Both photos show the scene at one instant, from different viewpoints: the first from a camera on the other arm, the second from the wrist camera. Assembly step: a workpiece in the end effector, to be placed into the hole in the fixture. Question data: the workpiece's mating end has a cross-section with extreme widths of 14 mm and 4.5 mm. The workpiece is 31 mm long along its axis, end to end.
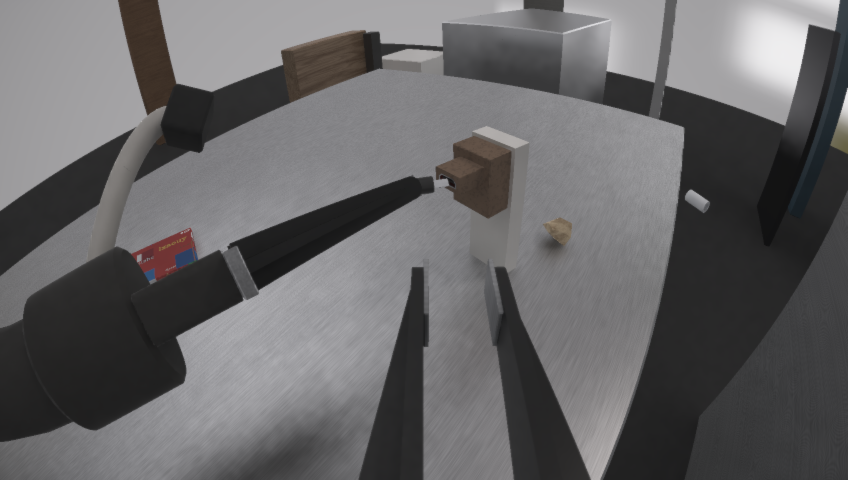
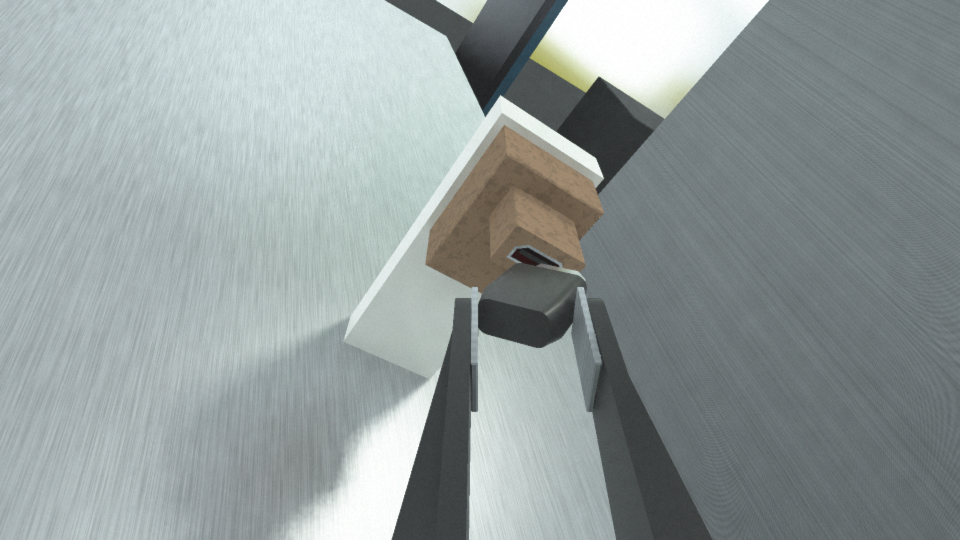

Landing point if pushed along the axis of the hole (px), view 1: (452, 180)
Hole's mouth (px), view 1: (447, 180)
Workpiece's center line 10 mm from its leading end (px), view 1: (430, 185)
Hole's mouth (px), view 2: (538, 262)
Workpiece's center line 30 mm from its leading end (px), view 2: (514, 321)
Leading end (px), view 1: (446, 182)

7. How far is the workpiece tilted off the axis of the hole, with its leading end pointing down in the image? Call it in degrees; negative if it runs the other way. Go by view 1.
16.4

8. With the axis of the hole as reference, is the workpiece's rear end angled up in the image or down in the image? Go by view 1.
Up

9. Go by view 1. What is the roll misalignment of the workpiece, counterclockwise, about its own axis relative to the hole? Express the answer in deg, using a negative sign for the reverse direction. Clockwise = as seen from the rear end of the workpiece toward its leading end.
33.1
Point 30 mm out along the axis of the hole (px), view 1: (409, 198)
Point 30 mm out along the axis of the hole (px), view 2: (550, 343)
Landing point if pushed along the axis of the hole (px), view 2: (556, 264)

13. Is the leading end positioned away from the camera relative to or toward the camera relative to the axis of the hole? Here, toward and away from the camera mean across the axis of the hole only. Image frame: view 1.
Toward

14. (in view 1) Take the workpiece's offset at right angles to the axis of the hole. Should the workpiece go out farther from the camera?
Yes
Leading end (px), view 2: (558, 275)
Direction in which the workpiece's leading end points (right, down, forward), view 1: [0.98, -0.16, 0.09]

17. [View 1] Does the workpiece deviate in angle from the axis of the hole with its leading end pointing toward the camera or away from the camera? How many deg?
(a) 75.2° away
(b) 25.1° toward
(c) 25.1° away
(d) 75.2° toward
b

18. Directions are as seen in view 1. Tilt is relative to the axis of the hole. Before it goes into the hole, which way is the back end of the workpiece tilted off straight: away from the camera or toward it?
The back end is tilted 25.1° away from the camera.
